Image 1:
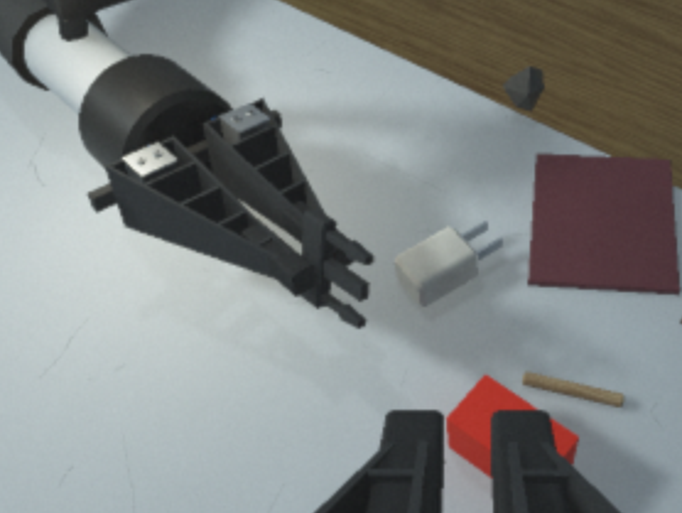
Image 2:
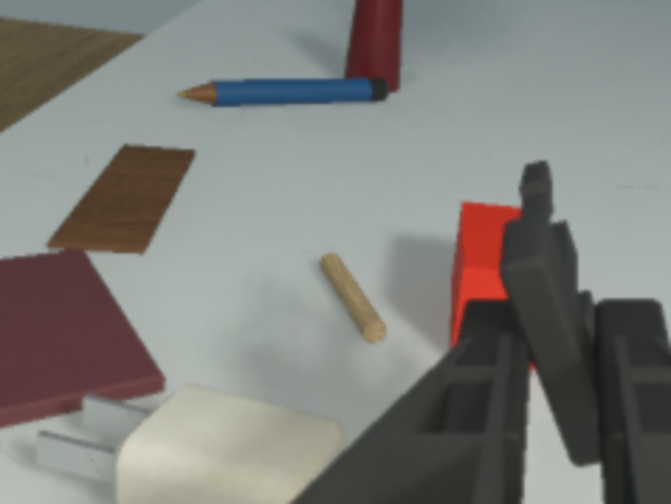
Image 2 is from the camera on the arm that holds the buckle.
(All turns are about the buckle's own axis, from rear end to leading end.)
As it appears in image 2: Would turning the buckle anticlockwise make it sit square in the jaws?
no
